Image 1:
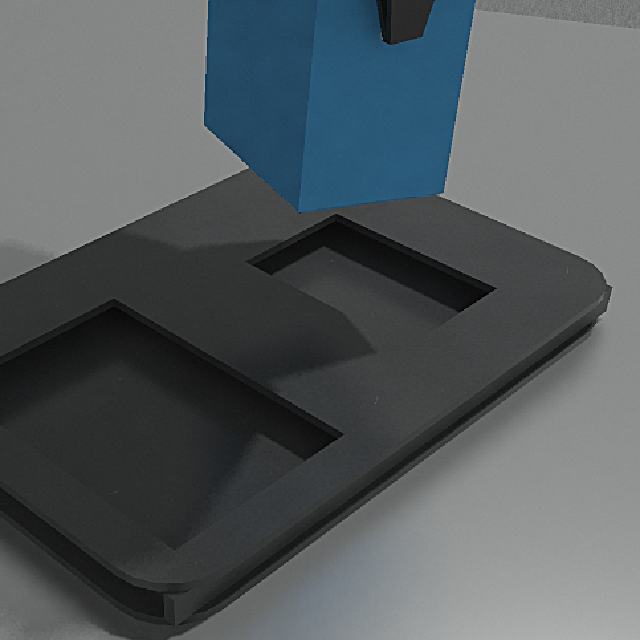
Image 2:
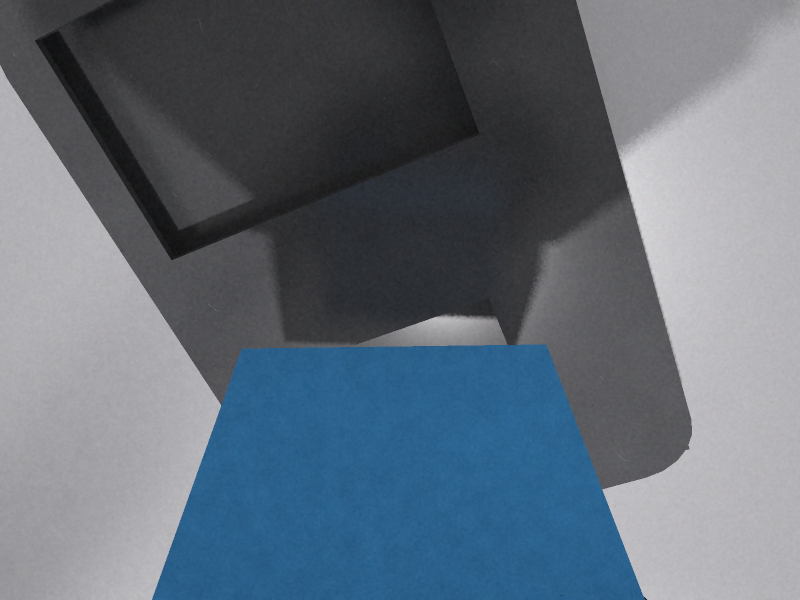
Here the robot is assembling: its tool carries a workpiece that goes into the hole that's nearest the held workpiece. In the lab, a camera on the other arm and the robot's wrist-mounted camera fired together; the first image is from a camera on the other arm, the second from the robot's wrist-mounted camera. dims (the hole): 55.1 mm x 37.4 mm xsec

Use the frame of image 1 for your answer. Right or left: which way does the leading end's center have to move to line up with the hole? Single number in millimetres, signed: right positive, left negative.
15.4
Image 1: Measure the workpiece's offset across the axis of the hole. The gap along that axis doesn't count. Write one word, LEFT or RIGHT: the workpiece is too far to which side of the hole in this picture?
LEFT
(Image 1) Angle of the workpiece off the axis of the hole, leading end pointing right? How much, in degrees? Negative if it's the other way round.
-1.3
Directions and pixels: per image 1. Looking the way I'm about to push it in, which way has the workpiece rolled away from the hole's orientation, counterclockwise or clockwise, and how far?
Clockwise, 22.7°.
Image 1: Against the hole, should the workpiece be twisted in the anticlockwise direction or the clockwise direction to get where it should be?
anticlockwise
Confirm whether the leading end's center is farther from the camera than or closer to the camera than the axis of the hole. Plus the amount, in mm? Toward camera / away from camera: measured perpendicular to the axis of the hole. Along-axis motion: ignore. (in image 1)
11.2 mm closer
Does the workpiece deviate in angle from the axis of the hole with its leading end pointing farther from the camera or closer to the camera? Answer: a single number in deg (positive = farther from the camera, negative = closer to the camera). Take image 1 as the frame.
-5.0
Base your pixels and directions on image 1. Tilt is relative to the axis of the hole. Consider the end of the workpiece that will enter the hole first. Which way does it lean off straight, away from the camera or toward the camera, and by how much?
Toward the camera, 5.0°
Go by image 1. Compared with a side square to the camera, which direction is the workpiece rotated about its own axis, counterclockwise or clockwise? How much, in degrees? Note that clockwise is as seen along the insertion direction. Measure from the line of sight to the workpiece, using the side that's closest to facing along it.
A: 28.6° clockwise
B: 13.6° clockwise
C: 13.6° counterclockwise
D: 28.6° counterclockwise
D
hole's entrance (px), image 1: (369, 274)
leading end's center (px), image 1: (317, 160)
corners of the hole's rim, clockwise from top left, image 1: (245, 261), (336, 213), (497, 288), (408, 346)
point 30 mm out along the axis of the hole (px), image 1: (381, 168)
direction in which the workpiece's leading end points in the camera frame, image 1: [-0.04, 0.79, 0.61]
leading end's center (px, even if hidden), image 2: (395, 422)
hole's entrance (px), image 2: (411, 393)
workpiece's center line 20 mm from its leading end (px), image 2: (396, 503)
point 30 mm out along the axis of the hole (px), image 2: (407, 474)
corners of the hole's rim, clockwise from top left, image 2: (284, 369), (488, 298), (536, 418), (346, 474)
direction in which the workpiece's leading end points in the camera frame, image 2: [-0.02, -0.50, 0.87]
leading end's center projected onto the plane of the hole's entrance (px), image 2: (403, 329)
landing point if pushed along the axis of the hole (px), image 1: (308, 293)
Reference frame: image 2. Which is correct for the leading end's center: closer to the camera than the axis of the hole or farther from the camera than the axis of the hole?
closer
